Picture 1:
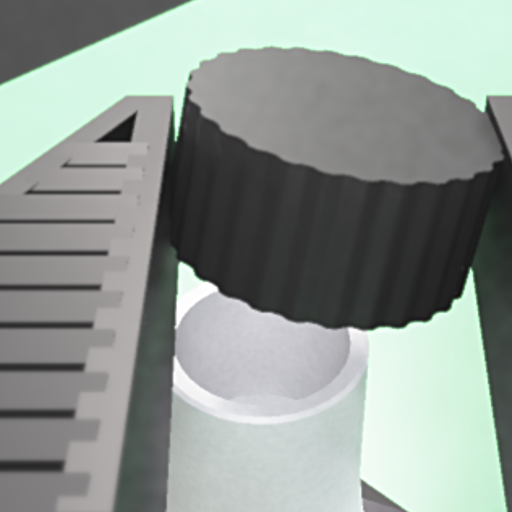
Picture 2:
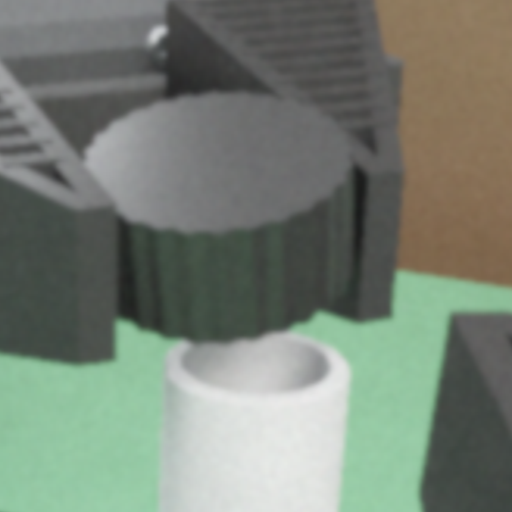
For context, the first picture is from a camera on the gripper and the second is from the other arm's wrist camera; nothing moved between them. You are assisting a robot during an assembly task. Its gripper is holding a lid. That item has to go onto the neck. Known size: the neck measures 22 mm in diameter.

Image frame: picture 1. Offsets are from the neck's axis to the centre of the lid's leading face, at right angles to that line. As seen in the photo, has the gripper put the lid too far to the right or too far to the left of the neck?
It has put it too far to the right.
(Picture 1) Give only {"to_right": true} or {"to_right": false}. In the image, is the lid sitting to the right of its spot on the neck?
{"to_right": true}
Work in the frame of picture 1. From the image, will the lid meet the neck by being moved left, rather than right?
Yes
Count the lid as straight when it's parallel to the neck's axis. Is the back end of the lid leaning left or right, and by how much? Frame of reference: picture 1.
Right, 10°
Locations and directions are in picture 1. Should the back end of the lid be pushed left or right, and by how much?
Left, 10°
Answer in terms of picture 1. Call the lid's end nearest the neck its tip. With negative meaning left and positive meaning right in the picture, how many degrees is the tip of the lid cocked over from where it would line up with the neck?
-10°
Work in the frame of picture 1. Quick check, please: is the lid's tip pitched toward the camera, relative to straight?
Yes
